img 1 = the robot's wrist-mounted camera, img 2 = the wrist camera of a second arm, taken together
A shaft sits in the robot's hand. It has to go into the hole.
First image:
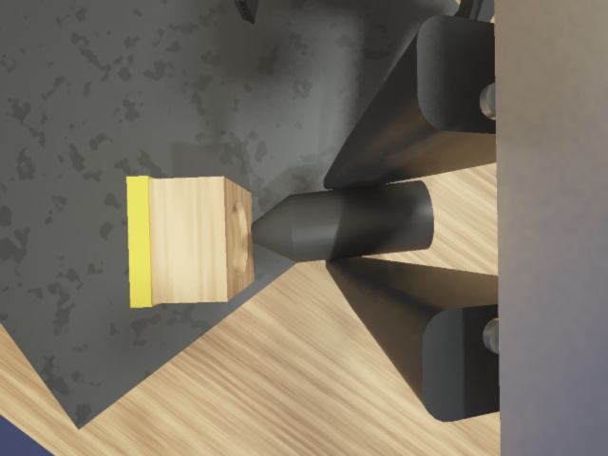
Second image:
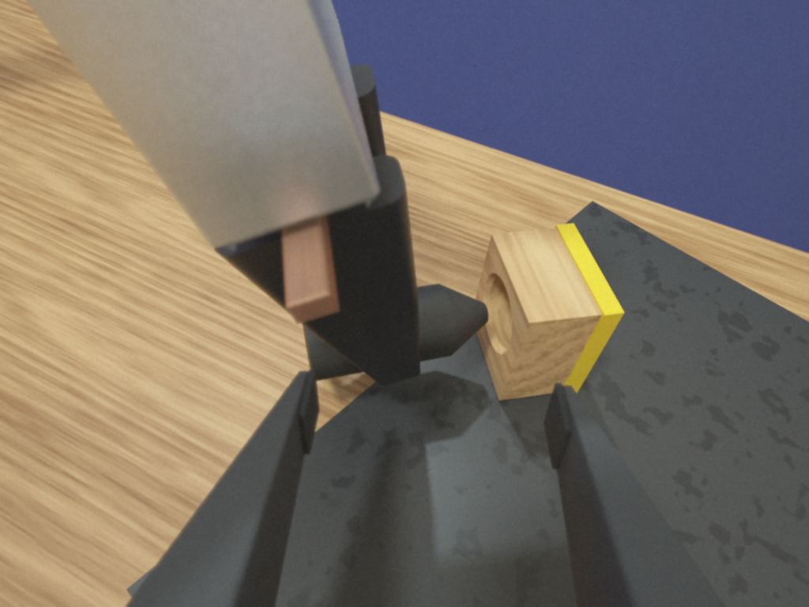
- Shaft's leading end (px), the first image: (253, 233)
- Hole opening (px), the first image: (239, 238)
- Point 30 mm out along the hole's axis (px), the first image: (312, 236)
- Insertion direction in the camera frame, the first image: [-1.00, 0.03, 0.04]
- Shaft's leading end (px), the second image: (484, 312)
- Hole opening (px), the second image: (496, 313)
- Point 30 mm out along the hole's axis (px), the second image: (421, 321)
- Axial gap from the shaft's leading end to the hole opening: 6.4 mm
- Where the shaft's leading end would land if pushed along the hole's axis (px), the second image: (500, 311)
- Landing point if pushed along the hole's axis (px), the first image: (237, 233)
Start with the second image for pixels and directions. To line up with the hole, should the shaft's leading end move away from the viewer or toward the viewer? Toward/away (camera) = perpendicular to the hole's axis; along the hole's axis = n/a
Away
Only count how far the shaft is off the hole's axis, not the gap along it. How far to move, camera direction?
4.6 mm away from the camera.
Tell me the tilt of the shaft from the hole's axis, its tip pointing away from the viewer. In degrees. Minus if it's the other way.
3
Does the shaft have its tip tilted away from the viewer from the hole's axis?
Yes
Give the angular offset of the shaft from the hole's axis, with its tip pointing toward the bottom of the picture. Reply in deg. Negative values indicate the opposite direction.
-3
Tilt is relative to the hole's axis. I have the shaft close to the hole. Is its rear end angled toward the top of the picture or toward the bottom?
Bottom
